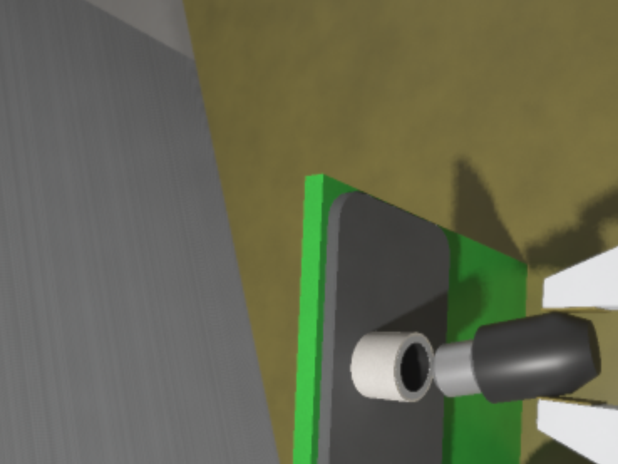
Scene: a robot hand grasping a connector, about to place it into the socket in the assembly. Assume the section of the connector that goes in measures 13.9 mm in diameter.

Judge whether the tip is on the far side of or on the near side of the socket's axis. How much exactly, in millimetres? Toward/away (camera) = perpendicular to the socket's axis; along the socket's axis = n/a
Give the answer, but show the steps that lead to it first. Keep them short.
Tip at (441, 371), socket at (415, 367)
Gap along the axis ≈ 14.3 mm
Pushed straight in, it lands at (396, 368)
Its miss has a component of 18.4 px to the near side
Scale that way ≈ 2.11 px/mm
Offset = 18.4 / 2.11 = 8.7 mm
=> near side, 8.7 mm

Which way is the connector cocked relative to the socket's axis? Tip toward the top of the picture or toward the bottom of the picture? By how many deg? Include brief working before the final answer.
Tip at (441, 371)
30 mm back along its center line: (550, 354)
If it were straight, that would be at (550, 379)
The difference has a component of 25.7 px toward the top of the picture
At about 4.23 px/mm, that's 25.7 / 4.23 = 6.1 mm
Its back end leans asin(6.1 / 30) = 12° that way, so its tip points toward the bottom of the picture
=> down, 12 deg

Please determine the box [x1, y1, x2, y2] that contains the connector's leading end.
[431, 353, 450, 389]

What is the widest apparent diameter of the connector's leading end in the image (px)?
37 px

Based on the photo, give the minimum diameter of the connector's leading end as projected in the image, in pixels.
18 px

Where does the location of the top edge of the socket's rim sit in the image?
(417, 342)

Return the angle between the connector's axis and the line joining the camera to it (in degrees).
61 deg

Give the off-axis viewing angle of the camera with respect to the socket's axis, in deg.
55 deg
